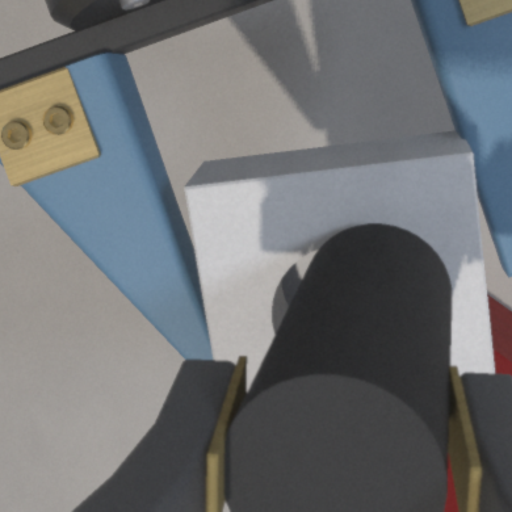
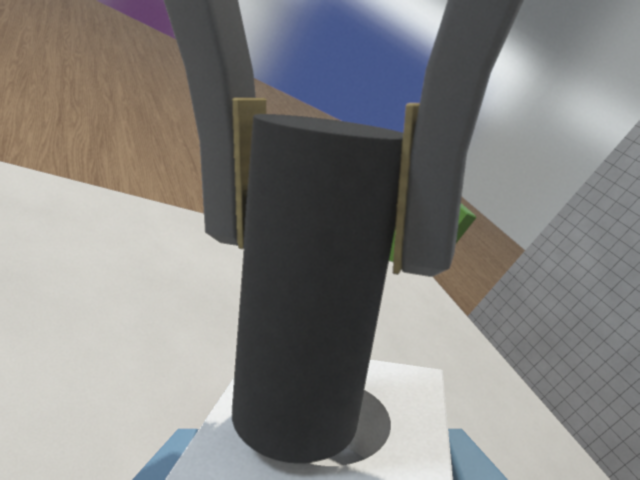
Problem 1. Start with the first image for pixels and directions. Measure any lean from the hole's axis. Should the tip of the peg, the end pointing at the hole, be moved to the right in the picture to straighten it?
No
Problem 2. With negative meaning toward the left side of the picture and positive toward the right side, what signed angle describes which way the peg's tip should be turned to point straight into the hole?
-6°
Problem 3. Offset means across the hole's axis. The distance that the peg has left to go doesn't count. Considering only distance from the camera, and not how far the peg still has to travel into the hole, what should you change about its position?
Move it farther from the camera
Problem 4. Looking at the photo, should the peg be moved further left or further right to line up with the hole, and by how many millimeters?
Further left, 5 mm
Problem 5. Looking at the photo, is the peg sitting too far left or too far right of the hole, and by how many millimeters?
Too far right, 5 mm
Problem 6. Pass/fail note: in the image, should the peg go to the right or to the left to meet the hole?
To the left
